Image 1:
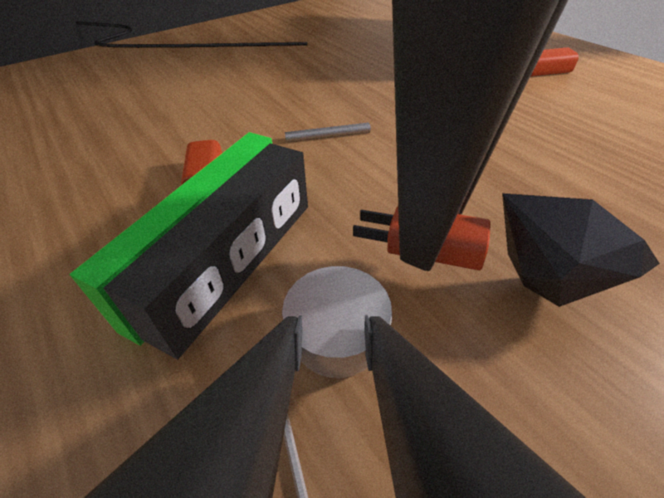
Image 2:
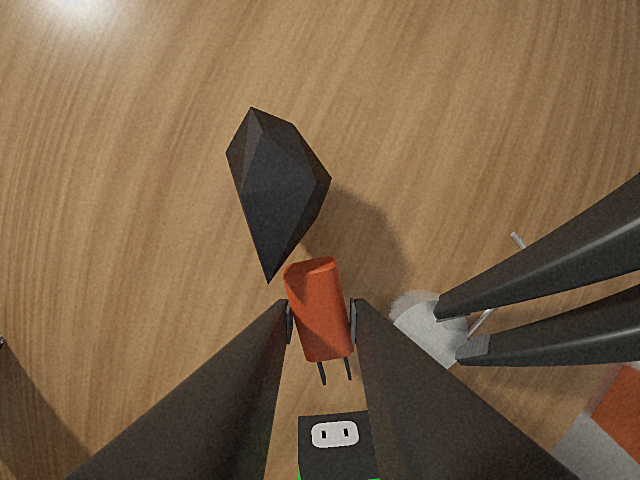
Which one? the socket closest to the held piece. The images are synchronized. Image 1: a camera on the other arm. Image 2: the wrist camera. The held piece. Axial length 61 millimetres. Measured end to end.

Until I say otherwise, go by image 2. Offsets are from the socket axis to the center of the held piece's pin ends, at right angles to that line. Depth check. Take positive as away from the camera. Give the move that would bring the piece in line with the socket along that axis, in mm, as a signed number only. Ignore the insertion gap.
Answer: +5.9
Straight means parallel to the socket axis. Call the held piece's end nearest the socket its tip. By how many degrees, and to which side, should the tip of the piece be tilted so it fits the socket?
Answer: 9° to the left
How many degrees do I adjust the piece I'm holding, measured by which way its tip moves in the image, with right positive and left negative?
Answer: -9°
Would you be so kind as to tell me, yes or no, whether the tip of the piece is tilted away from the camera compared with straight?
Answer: Yes
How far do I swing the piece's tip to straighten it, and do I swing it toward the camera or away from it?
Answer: 3°, toward the camera
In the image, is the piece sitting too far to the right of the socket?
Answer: Yes
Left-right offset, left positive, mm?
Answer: -2.9 mm
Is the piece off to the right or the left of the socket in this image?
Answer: The right
